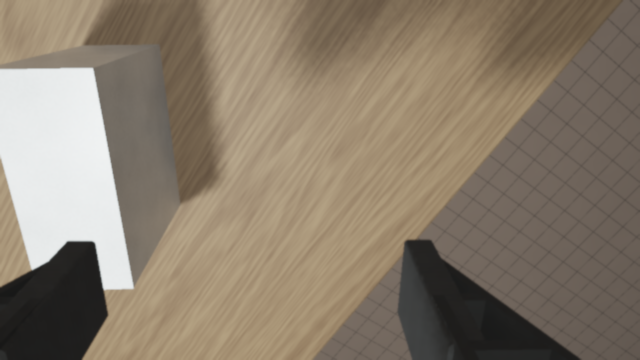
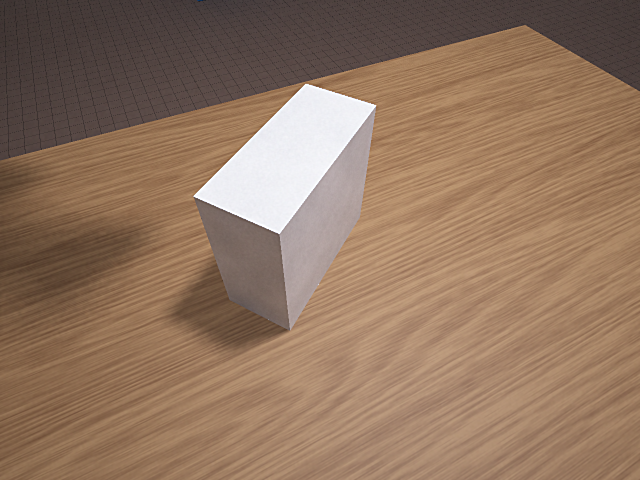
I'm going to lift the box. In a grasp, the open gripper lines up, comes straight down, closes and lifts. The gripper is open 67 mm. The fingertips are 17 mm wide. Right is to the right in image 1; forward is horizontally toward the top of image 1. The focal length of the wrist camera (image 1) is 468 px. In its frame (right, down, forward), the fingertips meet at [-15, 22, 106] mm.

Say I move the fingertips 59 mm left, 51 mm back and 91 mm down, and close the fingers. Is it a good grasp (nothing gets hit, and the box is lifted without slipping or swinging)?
No.

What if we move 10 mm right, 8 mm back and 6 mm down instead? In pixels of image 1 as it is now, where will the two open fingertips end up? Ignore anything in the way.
[160, 291] and [432, 289]

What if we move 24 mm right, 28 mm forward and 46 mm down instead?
[228, 107] and [453, 109]

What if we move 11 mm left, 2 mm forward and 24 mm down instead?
[94, 222] and [342, 222]

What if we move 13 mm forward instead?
[92, 226] and [404, 225]

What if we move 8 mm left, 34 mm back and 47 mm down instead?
[150, 286] and [345, 285]
